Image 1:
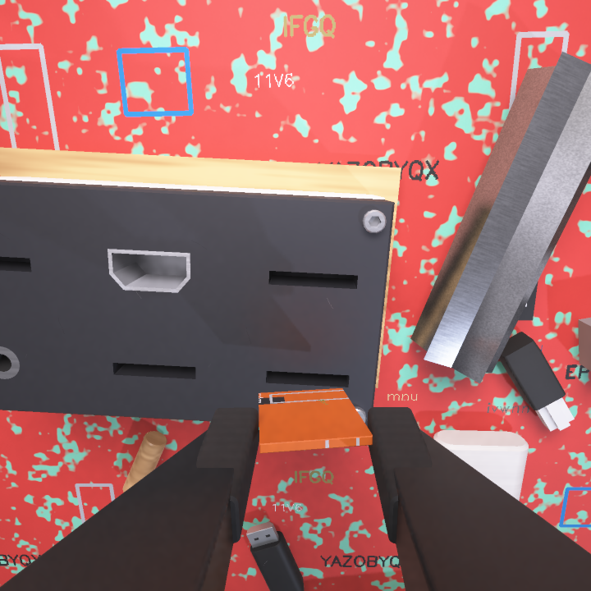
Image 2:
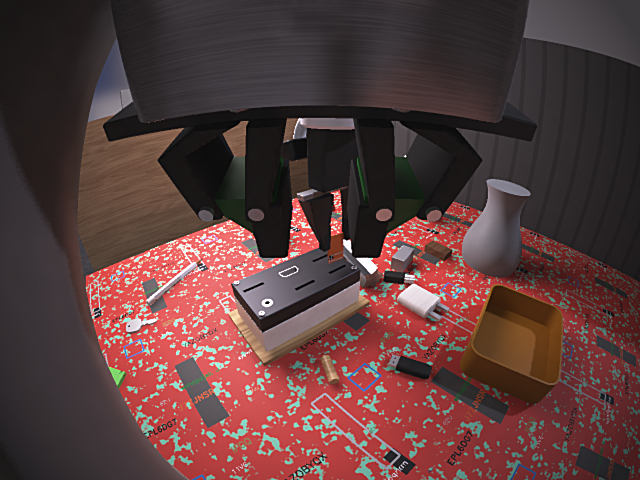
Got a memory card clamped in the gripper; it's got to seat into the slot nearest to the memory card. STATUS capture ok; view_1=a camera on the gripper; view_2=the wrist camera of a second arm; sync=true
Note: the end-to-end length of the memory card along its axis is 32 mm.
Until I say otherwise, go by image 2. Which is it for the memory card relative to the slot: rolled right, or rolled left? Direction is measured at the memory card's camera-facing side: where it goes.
right
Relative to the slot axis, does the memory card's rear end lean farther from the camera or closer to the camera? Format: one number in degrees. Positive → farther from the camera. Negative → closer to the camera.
12
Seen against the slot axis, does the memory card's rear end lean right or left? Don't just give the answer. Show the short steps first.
Leading end at (335, 260)
30 mm back along its center line: (335, 236)
If it were straight, that would be at (336, 238)
The difference has a component of 0.7 px left
At about 0.88 px/mm, that's 0.7 / 0.88 = 0.8 mm
Its rear end leans asin(0.8 / 30) = 2° that way, so its leading end points right
=> left
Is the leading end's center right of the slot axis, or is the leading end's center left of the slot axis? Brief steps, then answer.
Leading end at (335, 260), slot at (337, 269)
Gap along the axis ≈ 12.2 mm
Pushed straight in, it lands at (335, 269)
Its miss has a component of 2.0 px left
Scale that way ≈ 0.83 px/mm
Offset = 2.0 / 0.83 = 2.4 mm
=> left
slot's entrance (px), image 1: (307, 379)
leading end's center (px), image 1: (300, 393)
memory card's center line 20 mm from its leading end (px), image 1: (309, 421)
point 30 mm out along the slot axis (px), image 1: (306, 435)
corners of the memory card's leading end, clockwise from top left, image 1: (258, 392), (342, 387), (342, 394), (258, 400)
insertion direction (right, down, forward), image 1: [0.02, -0.26, 0.97]
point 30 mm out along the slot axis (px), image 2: (338, 247)
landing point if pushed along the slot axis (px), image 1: (301, 374)
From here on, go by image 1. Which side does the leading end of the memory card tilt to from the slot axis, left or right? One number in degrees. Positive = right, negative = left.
-7
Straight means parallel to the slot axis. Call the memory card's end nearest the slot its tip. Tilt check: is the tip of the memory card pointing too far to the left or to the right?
left
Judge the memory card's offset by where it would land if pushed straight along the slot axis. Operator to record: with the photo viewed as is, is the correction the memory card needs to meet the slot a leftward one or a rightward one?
Rightward
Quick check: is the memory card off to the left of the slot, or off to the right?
It's off to the left.
